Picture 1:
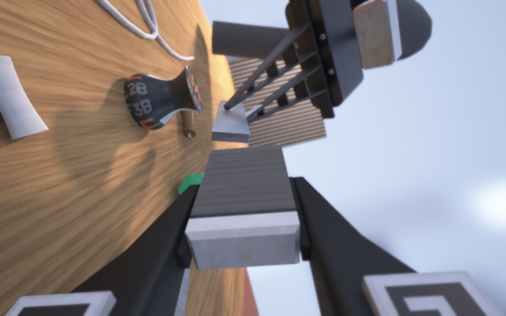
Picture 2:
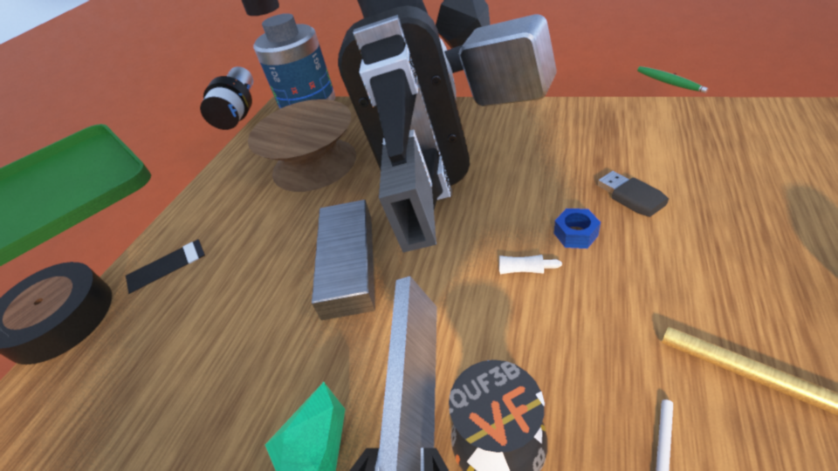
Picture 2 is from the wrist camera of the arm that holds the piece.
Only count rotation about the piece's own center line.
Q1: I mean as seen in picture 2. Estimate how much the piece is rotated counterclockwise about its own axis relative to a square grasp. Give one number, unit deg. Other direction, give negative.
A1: +28

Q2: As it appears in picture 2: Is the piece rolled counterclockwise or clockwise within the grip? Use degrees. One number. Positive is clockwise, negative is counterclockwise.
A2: -28
